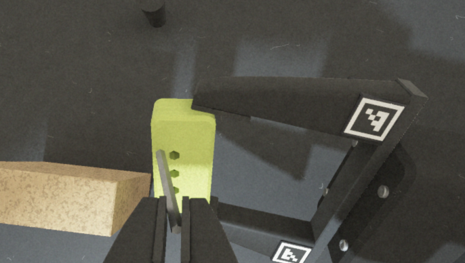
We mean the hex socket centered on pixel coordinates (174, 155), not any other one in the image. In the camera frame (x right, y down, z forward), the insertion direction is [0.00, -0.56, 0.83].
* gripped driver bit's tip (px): (160, 153)
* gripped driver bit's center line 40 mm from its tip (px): (176, 224)
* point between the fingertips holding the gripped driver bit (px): (174, 210)
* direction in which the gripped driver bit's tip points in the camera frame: [-0.20, -0.52, 0.83]
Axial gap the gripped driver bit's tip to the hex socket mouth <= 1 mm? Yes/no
yes
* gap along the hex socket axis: 0.8 mm
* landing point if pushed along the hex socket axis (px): (160, 151)
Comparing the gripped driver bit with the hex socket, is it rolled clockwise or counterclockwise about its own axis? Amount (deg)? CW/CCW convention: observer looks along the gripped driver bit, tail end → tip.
Hard to tell from this view: somewhere between 11° clockwise and 18° counterclockwise. A closer look or another angle would help.
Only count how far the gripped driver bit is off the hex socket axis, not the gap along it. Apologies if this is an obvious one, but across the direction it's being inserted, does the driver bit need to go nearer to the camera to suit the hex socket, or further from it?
further
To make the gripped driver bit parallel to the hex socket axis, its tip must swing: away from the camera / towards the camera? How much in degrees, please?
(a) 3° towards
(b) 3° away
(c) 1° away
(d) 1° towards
a
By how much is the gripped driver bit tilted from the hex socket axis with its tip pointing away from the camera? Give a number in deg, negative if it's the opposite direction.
+3
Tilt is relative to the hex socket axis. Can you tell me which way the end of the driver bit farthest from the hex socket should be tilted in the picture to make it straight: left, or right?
Left
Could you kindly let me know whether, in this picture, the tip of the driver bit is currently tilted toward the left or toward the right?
The tip is tilted toward the left.
